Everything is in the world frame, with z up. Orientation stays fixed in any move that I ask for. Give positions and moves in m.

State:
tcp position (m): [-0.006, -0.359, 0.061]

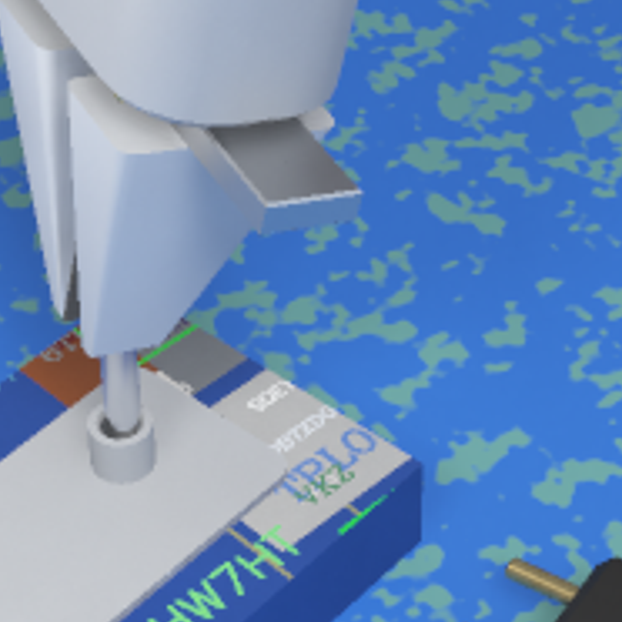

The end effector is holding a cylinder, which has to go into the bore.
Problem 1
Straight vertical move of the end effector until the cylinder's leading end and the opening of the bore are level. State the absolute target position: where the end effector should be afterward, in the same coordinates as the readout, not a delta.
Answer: [-0.006, -0.359, 0.059]
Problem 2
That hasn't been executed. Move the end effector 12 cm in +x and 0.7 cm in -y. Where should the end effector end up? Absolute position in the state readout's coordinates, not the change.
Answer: [0.114, -0.366, 0.061]
